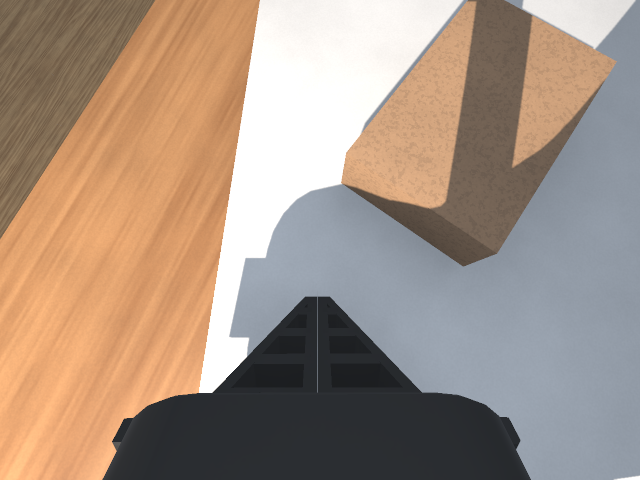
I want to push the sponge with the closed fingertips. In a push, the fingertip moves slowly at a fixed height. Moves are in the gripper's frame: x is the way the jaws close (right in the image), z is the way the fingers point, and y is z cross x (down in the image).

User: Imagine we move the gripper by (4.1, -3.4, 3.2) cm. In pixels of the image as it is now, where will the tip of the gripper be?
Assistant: (421, 186)

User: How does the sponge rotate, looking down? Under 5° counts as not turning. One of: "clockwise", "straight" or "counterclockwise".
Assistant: straight

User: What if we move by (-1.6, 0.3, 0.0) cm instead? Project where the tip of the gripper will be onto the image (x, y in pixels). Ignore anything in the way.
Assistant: (273, 314)

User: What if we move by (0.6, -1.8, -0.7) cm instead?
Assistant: (337, 279)
